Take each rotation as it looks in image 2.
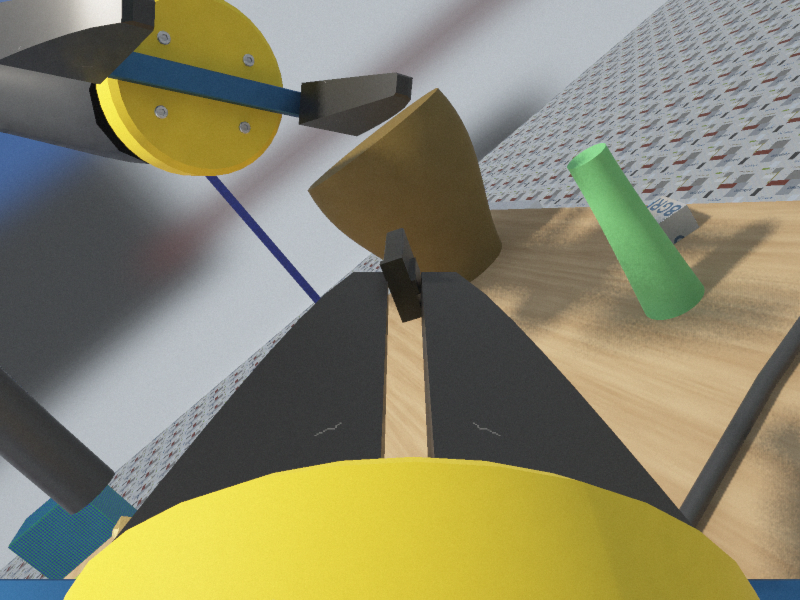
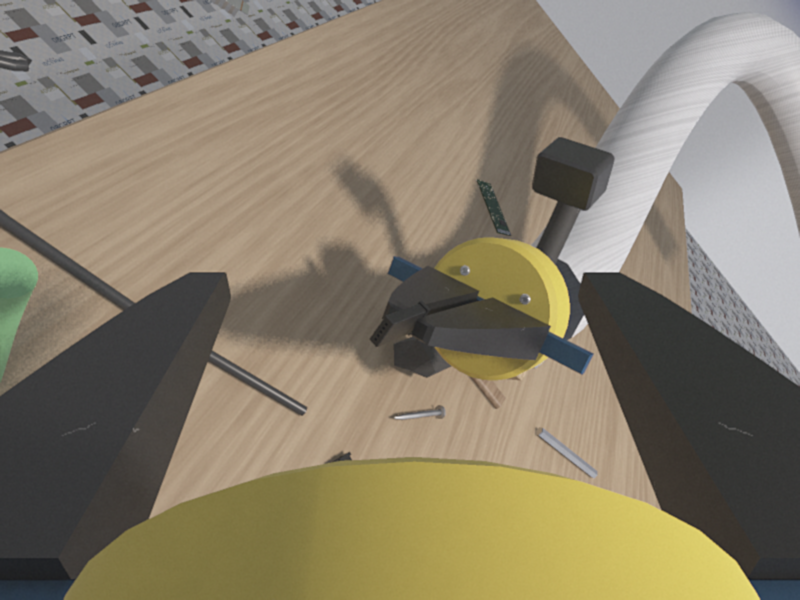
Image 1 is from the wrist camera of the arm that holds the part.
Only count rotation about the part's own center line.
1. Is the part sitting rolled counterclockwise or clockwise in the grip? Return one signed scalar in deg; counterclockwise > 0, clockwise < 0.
-19
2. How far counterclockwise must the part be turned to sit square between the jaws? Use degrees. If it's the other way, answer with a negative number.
19
